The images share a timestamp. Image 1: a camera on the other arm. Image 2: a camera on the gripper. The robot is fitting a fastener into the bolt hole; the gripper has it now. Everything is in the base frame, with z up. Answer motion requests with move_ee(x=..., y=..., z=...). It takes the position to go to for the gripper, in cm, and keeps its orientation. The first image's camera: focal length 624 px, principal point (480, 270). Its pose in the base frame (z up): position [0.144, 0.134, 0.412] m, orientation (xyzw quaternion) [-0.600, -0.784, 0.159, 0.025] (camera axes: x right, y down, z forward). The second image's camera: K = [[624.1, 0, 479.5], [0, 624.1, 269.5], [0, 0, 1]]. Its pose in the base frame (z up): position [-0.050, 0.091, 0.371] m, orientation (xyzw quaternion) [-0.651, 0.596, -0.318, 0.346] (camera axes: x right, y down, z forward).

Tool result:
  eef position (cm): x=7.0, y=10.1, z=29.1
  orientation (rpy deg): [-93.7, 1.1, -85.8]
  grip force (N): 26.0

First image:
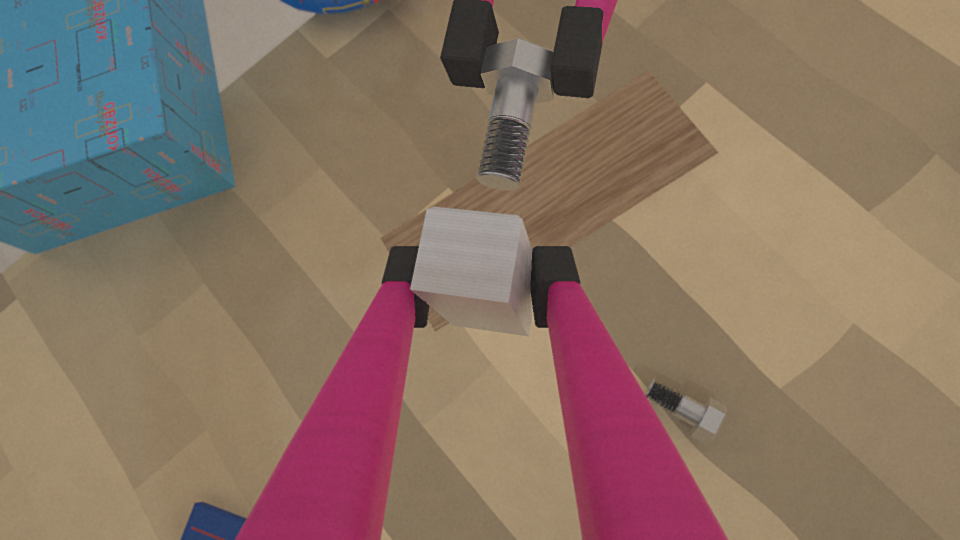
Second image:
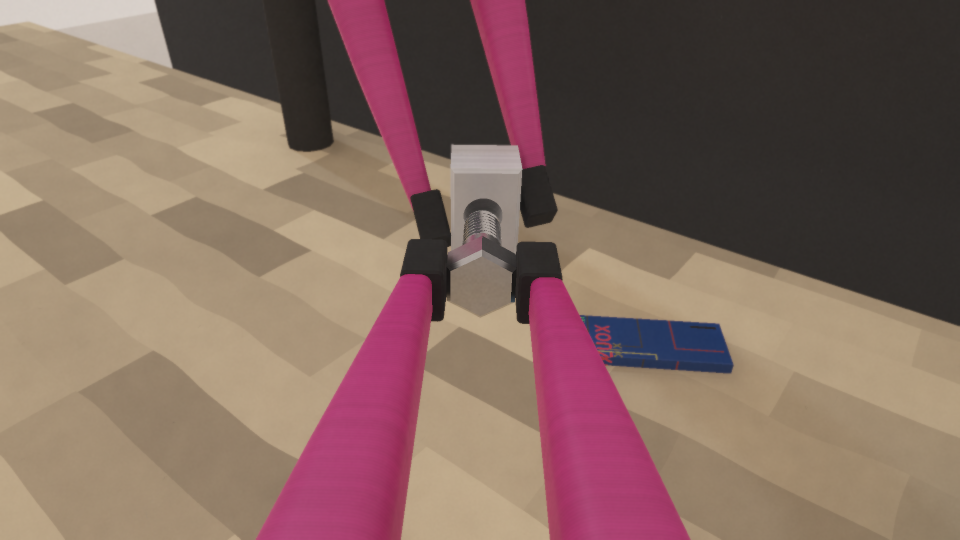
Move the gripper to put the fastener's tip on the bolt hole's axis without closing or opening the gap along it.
move_ee(x=7.0, y=10.1, z=28.8)
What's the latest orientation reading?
[-93.7, 1.1, -85.8]
